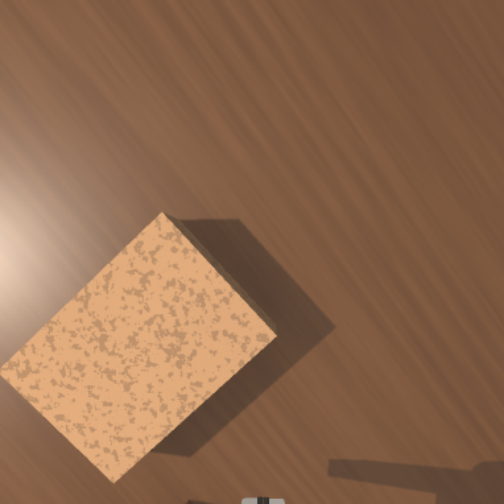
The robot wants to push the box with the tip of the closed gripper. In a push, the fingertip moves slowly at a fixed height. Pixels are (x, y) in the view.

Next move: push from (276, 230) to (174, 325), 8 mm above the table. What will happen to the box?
It slides along with almost no turn.
